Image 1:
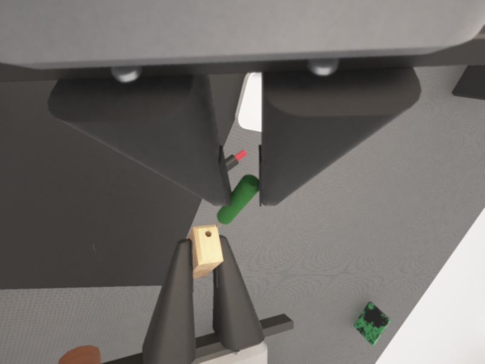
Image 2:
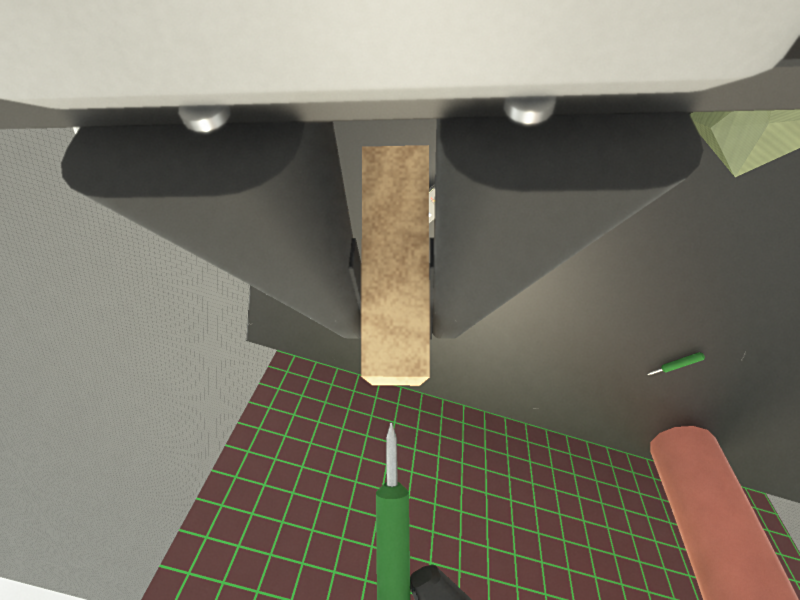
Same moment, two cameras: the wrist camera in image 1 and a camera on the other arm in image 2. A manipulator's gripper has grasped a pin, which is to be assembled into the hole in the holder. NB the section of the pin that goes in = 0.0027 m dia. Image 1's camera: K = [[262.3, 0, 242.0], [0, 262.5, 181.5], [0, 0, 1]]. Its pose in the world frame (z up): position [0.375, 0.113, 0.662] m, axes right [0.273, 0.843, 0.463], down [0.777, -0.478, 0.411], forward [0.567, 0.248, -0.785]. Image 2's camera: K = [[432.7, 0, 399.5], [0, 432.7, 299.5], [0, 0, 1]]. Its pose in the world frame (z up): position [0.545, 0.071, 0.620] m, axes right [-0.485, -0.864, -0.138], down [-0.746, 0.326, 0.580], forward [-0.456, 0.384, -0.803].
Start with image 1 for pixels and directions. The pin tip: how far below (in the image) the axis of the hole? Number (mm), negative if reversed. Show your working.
Leading end at [216, 227], hole at [208, 233]
Gap along the axis ≈ 11.8 mm
Pushed straight in, it lands at [210, 234]
Its miss has a component of 0.1 px toward the bottom of the picture
Scale that way ≈ 1.64 px/mm
Offset = 0.1 / 1.64 = 0.1 mm
Final answer: +0.1
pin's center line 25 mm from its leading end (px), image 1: [229, 210]
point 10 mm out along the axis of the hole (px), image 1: [212, 228]
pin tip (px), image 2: [391, 422]
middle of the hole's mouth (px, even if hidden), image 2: [397, 375]
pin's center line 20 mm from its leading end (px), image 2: [392, 503]
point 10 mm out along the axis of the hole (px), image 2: [397, 415]
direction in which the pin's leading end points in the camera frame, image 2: [-0.01, -1.00, 0.04]
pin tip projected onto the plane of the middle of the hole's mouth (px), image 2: [391, 375]

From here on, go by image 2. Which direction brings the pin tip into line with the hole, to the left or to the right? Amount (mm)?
right, 1.5 mm

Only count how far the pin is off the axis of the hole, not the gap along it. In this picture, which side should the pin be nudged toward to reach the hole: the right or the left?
It should be nudged toward the right.
